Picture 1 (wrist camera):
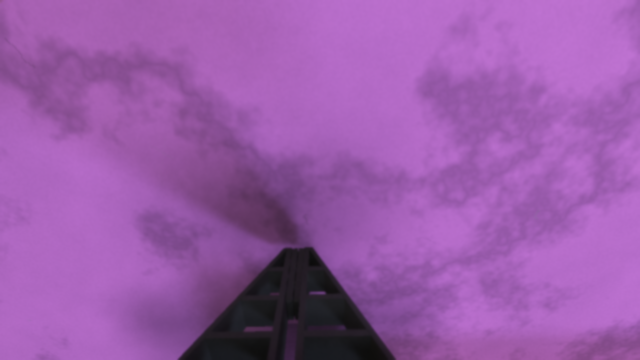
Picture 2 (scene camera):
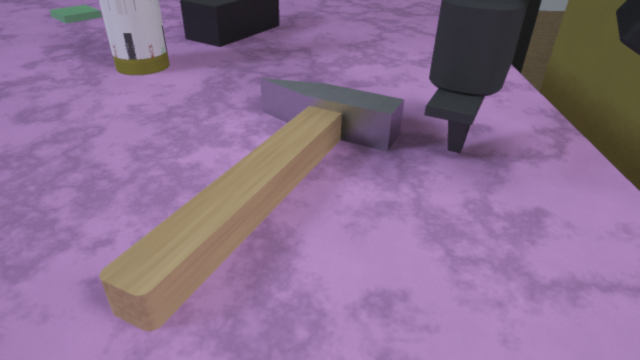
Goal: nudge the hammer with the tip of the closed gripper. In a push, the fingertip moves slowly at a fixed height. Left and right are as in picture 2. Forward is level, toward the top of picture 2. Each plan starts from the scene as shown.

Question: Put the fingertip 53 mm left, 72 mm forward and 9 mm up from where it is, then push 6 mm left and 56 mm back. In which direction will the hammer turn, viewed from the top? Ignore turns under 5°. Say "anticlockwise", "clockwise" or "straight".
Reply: clockwise

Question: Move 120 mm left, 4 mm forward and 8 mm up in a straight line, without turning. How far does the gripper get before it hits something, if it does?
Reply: About 39 mm

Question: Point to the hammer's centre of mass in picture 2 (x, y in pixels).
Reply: [331, 118]
